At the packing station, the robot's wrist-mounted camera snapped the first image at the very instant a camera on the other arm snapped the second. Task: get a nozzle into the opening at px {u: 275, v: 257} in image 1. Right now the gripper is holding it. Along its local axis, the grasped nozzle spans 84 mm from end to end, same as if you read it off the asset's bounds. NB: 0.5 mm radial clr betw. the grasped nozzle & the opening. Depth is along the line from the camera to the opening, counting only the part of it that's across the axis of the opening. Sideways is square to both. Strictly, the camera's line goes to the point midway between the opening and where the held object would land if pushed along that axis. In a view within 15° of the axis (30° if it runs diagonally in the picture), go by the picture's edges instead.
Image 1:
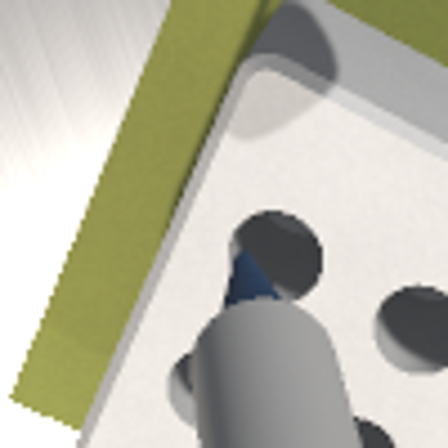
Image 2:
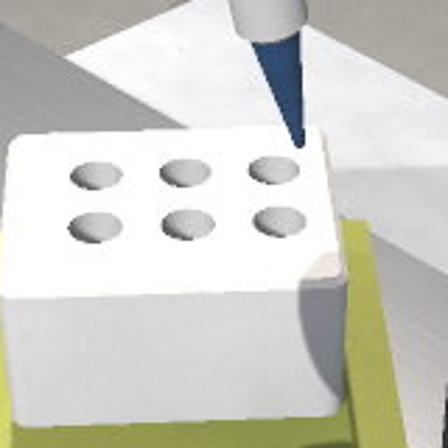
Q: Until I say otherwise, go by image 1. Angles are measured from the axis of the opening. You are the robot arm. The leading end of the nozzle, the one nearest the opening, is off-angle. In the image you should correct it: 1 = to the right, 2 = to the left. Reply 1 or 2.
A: 1
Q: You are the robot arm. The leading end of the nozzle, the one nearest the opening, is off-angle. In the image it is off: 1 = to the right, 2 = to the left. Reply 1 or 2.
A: 2
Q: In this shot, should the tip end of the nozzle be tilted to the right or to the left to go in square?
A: It should be tilted to the right.
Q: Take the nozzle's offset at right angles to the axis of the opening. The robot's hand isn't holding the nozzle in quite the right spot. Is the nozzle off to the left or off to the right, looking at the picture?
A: It's off to the left.
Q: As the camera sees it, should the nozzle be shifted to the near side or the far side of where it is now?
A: the far side
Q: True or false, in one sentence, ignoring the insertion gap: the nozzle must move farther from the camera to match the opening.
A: True, it must move farther from the camera.
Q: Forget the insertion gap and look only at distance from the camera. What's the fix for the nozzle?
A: Move it away from the camera.
